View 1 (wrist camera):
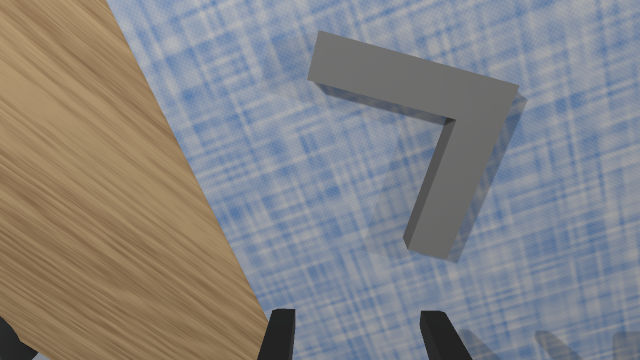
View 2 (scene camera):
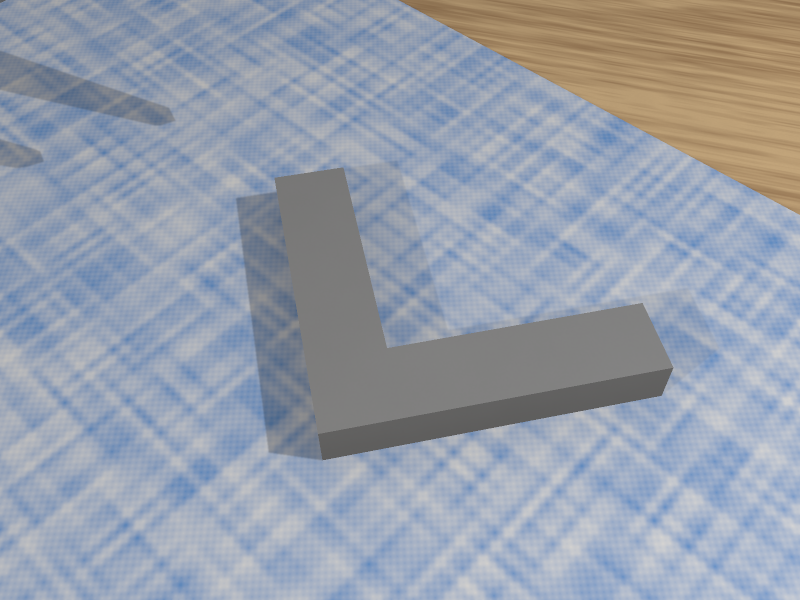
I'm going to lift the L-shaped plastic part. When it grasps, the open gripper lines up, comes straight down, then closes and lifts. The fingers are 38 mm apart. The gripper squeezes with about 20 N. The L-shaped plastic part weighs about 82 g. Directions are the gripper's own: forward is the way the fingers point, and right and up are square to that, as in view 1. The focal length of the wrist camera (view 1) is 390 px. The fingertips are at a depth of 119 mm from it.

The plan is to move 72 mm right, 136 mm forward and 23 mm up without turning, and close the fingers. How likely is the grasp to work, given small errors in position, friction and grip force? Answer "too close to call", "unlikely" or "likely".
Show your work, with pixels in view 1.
Open fingertips: [429, 139] and [491, 140]
Their height above the table: 4 mm
Way in: clear.
The fingers overlap it by 13 mm from their tips.
Width at the pads: 29 mm
Once gripped, the pads press on it about 15° from head-on.
Weight: about 82 g
Center of mass: [426, 129], 24 mm horizontally from the middle of where it's gripped
The pads can hold that.
Answer: likely
